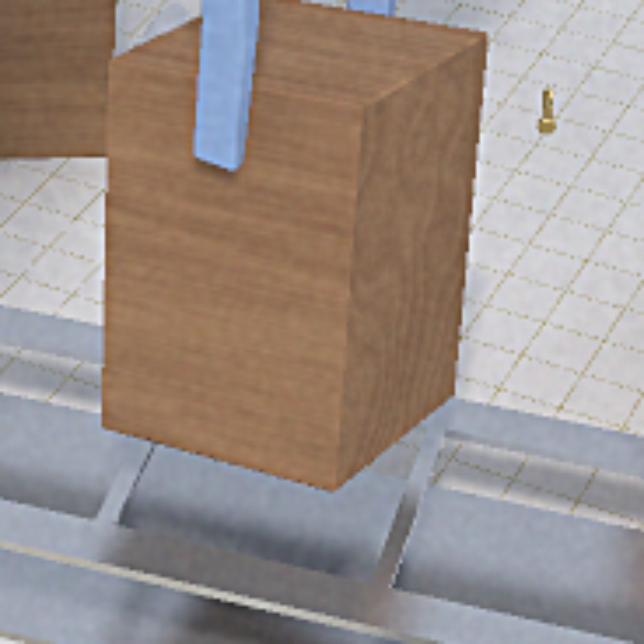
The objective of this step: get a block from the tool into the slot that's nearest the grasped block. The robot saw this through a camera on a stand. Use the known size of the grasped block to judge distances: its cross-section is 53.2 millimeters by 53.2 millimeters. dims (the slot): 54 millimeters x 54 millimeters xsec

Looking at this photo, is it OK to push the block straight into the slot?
No. Tilt the block's top 2° to the right and 13° toward the viewer, pivoting on its leading end. Turn it 15° anticlockwise, as seen from its top. Then push it straight in.
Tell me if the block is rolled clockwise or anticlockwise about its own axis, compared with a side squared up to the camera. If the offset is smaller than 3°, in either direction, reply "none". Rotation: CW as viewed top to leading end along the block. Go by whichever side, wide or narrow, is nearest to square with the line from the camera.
Clockwise
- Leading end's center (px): x=279, y=413
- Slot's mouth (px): x=274, y=474
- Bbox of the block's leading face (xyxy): [105, 343, 449, 492]
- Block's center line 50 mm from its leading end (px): x=292, y=182
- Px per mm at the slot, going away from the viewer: 3.0
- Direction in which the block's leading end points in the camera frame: [0.02, 0.87, 0.50]
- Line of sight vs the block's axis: 65°
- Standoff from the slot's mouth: 16.3 mm
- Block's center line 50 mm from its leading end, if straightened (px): x=299, y=209
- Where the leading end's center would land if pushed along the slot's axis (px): x=273, y=474
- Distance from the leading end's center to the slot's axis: 0.3 mm
